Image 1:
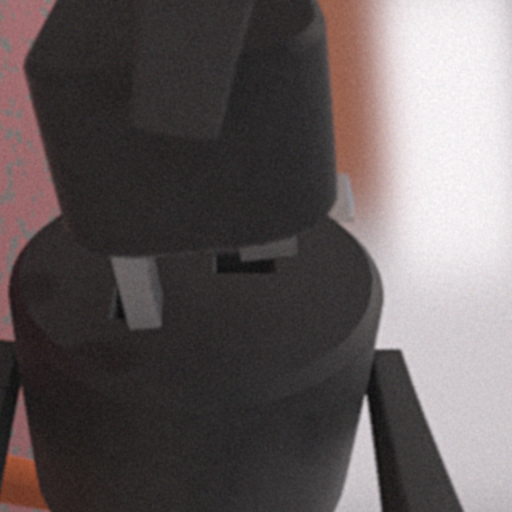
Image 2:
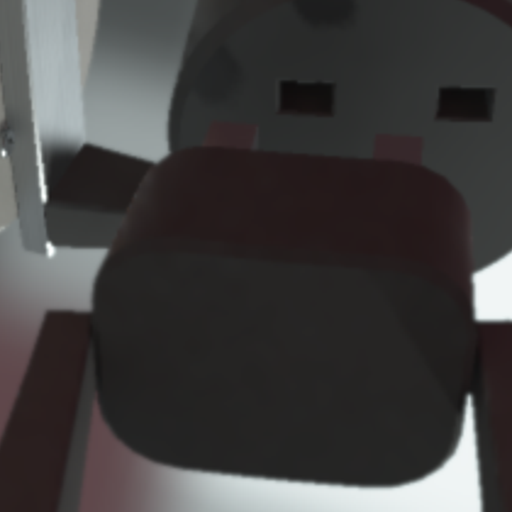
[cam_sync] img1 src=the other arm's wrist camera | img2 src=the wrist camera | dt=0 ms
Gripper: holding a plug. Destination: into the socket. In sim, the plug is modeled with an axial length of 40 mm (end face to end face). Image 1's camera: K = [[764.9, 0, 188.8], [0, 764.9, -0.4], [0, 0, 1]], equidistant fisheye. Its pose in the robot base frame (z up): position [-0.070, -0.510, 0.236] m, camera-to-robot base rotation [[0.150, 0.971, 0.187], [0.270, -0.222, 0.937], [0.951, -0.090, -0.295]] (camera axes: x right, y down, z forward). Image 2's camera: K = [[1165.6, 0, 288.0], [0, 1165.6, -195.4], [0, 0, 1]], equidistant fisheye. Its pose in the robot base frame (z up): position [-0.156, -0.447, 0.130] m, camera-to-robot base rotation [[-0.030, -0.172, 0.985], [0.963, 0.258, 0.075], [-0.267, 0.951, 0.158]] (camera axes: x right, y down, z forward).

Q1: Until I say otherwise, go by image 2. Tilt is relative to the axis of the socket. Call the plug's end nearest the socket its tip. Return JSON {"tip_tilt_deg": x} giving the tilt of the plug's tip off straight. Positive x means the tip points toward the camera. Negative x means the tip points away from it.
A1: {"tip_tilt_deg": -9}
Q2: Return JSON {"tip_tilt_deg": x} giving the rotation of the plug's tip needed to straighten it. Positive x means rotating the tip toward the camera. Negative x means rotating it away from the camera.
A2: {"tip_tilt_deg": 9}
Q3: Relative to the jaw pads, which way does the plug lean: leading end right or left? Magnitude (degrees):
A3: right, 6 degrees
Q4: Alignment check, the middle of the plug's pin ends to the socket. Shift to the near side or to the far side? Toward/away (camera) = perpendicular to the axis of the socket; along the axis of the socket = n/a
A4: near side
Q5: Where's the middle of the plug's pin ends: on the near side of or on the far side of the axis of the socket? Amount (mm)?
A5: far side, 2.6 mm
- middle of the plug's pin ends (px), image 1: [217, 258]
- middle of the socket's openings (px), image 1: [197, 261]
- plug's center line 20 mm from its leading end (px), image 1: [198, 140]
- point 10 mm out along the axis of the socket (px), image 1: [198, 209]
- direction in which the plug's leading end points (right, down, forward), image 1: [0.14, 0.93, 0.33]
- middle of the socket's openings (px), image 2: [381, 156]
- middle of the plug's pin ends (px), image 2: [313, 201]
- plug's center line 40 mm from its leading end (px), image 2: [278, 378]
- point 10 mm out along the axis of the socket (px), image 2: [381, 200]
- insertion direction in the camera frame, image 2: [0.06, -0.33, 0.94]
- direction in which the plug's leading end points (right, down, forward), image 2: [0.11, -0.18, 0.98]
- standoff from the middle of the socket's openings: 7.4 mm
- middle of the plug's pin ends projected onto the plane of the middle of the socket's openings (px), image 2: [315, 169]
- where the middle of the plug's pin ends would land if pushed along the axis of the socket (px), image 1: [215, 297]
